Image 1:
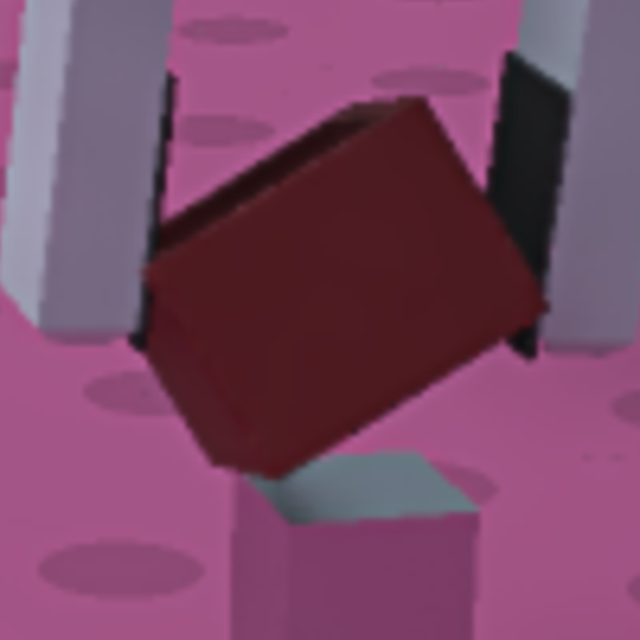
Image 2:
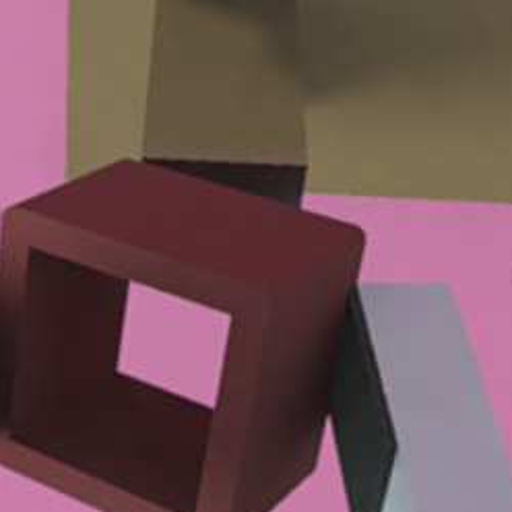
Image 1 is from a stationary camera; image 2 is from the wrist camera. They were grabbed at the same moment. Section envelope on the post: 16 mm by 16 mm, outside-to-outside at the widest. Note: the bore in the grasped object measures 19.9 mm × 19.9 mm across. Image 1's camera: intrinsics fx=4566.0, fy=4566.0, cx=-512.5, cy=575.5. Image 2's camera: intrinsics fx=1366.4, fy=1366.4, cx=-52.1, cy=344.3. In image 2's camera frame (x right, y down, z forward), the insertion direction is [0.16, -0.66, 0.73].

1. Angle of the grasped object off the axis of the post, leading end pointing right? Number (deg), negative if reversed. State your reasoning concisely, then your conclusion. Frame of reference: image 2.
Leading end at (216, 314)
10 mm back along its center line: (166, 347)
If it were straight, that would be at (215, 384)
The difference has a component of 49.7 px left
At about 10.95 px/mm, that's 49.7 / 10.95 = 4.5 mm
Its tail end leans asin(4.5 / 10) = 27° that way, so its leading end points right
Answer: 27

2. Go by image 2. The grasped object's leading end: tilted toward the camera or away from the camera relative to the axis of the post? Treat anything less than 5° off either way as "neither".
Away

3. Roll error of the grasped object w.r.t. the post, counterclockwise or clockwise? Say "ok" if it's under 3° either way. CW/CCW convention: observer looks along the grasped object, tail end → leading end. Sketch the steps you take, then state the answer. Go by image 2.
Across its leading end, its midline runs from (103, 275) to (341, 358)
Matched to the post, that would run from (103, 275) to (341, 358)
So it's rolled about 0°
Answer: ok
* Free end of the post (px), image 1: (354, 486)
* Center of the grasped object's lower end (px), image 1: (377, 390)
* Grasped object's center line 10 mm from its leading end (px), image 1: (314, 287)
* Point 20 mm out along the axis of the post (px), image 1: (363, 255)
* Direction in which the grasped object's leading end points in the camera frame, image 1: [0.53, 0.84, 0.09]
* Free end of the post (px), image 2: (216, 227)
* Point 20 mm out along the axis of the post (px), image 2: (214, 358)
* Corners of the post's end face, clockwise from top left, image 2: (141, 157), (307, 165), (288, 293), (133, 283)
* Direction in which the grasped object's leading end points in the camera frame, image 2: [0.61, -0.32, 0.73]
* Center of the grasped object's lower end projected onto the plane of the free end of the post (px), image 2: (217, 255)
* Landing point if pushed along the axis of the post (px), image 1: (372, 500)

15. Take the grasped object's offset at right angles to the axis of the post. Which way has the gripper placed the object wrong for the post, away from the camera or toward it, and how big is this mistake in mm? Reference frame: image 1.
Toward the camera, 3.3 mm.

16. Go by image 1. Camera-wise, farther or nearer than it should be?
Nearer
